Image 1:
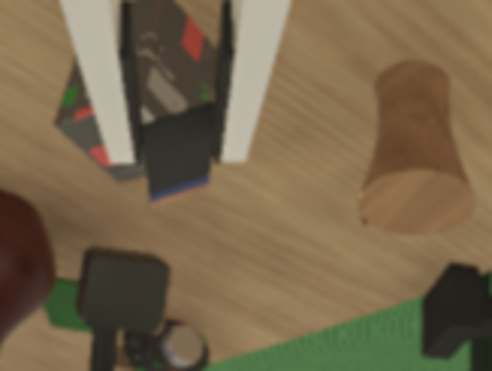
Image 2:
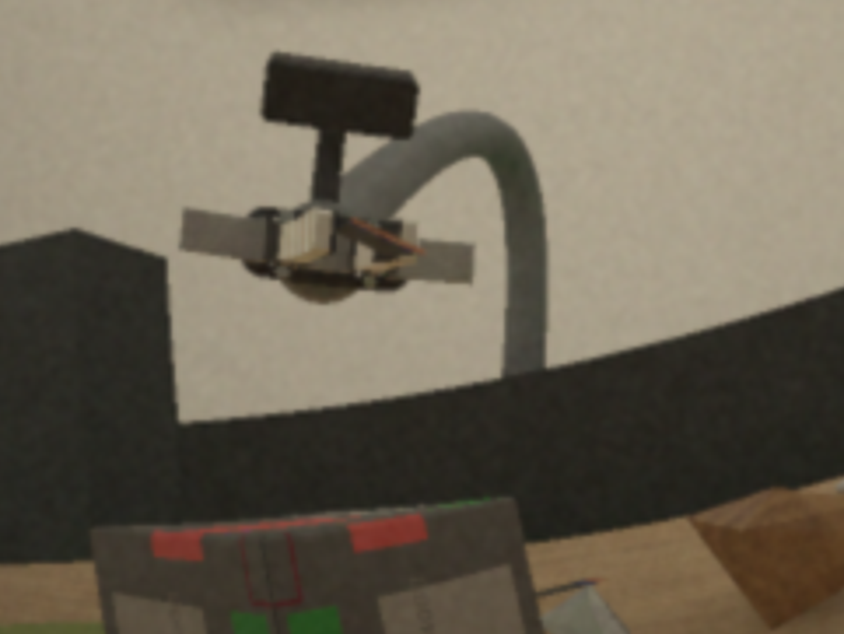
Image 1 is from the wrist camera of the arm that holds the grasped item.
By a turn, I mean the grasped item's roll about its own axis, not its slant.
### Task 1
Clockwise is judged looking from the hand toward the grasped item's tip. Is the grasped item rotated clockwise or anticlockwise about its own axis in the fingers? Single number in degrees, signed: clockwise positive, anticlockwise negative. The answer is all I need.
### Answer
-19

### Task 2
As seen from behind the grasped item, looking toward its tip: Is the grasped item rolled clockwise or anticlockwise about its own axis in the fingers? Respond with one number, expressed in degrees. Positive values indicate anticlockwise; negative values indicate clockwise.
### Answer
+19

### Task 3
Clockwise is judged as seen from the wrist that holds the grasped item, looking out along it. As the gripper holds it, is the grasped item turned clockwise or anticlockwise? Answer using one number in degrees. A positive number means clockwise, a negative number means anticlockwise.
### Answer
-19

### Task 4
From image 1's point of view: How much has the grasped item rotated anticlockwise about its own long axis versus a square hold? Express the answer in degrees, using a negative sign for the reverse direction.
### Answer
+19

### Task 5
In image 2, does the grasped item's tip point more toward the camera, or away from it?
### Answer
toward
